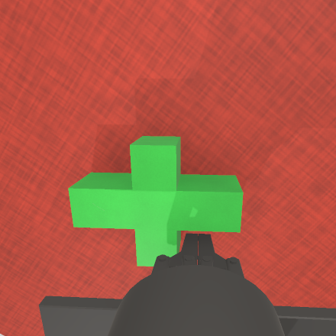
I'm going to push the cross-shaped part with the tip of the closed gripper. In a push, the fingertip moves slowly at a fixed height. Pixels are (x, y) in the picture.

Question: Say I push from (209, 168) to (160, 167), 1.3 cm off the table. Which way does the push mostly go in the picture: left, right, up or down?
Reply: left

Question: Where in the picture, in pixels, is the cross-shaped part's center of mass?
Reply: (159, 199)

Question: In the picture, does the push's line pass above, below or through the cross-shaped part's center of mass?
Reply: Above it

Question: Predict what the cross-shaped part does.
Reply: It slides, and turns counterclockwise by about 20° (seen from above).
